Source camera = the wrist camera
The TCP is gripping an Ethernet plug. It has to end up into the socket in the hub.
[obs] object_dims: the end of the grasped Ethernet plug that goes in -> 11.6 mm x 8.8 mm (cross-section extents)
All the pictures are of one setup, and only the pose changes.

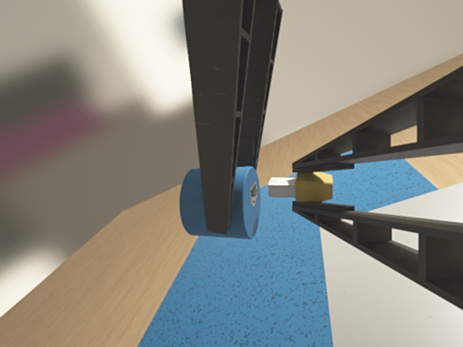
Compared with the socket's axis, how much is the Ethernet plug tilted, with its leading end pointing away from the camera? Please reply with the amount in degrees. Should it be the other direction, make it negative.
0
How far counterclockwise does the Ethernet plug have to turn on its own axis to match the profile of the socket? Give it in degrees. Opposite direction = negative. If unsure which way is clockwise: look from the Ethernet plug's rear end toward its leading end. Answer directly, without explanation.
-3
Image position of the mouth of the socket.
(253, 192)

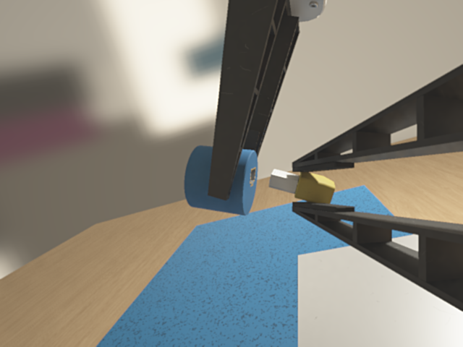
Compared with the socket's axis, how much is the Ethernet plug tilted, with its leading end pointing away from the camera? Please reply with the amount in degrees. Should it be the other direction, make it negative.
-3
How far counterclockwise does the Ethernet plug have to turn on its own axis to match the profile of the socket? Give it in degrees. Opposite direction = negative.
-8
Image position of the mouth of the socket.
(252, 175)

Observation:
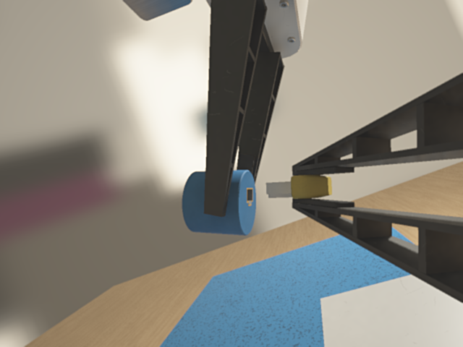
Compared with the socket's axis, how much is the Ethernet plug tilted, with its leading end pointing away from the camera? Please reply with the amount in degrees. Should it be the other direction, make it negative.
8
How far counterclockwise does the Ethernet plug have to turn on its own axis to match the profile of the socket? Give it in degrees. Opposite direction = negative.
1
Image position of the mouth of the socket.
(249, 195)

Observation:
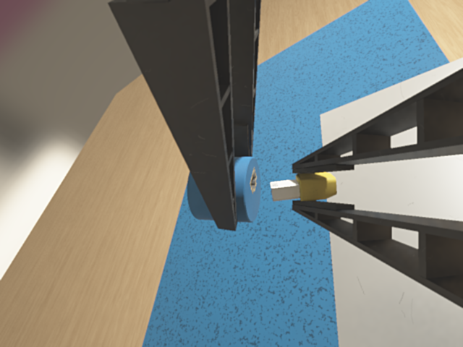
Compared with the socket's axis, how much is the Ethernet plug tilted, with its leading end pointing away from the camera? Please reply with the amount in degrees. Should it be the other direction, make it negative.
-11
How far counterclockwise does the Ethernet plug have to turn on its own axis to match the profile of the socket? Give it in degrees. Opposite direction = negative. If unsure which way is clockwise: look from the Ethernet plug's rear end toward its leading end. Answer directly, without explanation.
32
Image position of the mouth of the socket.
(253, 180)

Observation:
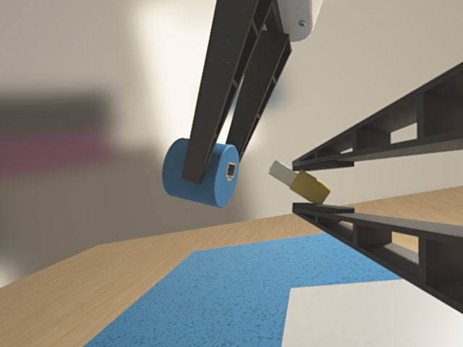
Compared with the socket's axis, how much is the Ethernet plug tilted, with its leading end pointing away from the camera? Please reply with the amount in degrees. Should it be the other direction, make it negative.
2
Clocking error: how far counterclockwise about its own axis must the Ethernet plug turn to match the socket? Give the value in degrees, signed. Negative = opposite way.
0
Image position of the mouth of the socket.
(231, 170)

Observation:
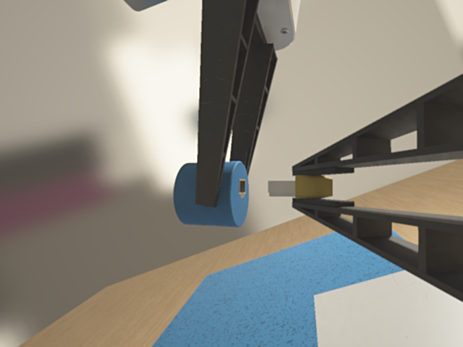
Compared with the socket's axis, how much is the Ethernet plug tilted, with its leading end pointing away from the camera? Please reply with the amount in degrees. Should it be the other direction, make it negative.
0
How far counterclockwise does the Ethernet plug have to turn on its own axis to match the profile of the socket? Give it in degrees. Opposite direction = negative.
0
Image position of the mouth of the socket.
(242, 186)

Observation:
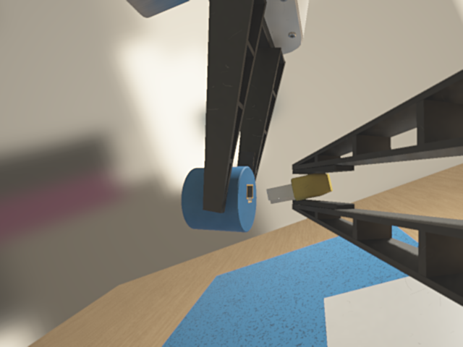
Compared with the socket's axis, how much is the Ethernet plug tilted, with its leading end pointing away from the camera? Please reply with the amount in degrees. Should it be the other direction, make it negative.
4
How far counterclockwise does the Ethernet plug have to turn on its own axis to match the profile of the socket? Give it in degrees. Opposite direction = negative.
0
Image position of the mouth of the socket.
(249, 191)
